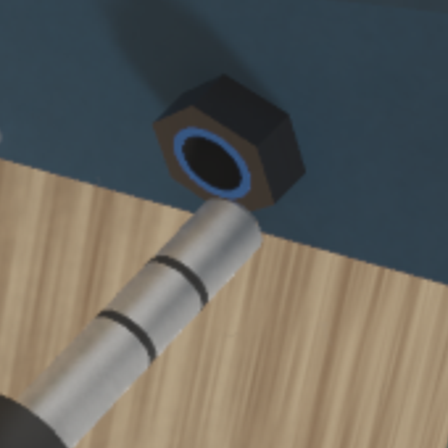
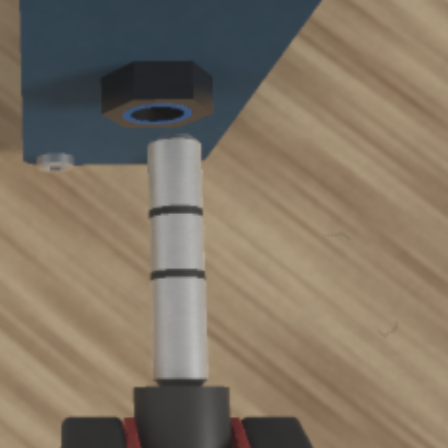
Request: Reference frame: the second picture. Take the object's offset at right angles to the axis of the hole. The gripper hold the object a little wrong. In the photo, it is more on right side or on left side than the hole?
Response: Right side
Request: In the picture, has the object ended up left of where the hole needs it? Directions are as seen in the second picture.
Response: No
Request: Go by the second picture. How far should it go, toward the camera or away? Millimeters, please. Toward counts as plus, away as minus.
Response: -6 mm
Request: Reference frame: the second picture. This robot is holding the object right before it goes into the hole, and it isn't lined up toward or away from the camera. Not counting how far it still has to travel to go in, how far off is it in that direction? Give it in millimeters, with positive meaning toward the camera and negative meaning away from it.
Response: +6 mm
